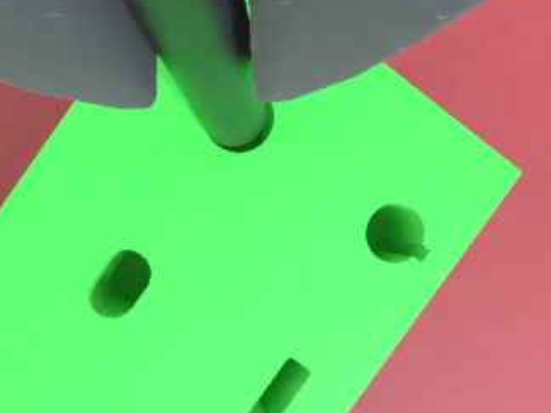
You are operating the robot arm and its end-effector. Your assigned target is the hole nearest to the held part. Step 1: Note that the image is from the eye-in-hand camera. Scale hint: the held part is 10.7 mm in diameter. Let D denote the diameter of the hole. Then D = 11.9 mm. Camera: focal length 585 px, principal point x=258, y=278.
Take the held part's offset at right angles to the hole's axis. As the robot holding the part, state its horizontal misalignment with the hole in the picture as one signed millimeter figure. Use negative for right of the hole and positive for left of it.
+1 mm

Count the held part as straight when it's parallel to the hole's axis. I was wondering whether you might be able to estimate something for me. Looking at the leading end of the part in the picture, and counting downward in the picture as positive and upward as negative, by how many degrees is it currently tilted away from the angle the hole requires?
+5°

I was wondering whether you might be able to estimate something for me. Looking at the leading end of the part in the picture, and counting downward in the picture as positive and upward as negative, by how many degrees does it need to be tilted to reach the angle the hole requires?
-5°

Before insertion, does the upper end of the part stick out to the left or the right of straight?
left

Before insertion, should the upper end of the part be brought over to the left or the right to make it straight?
right
